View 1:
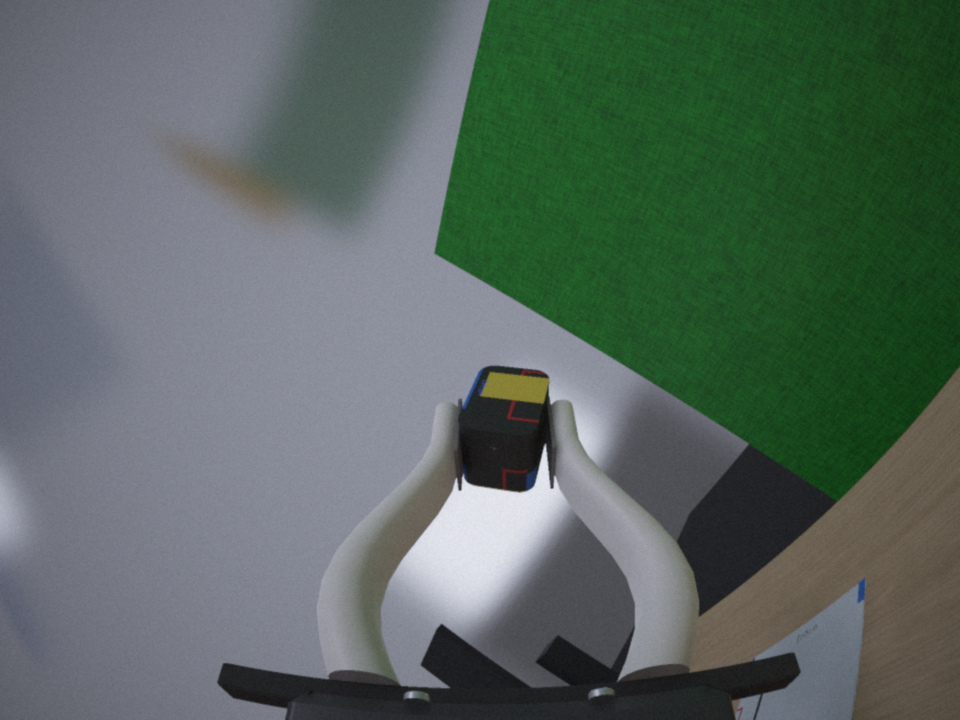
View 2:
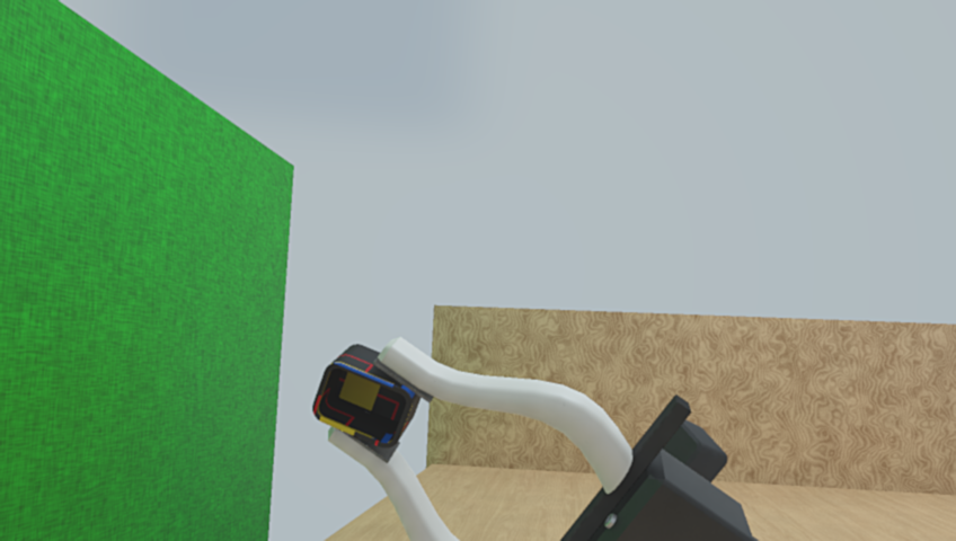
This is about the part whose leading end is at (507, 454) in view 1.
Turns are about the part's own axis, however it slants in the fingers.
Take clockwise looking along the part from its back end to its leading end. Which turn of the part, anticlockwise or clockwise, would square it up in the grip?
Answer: Anticlockwise

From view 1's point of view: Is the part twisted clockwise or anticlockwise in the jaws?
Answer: Clockwise

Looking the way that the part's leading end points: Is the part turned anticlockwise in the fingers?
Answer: No

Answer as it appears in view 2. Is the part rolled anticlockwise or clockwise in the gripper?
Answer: Anticlockwise
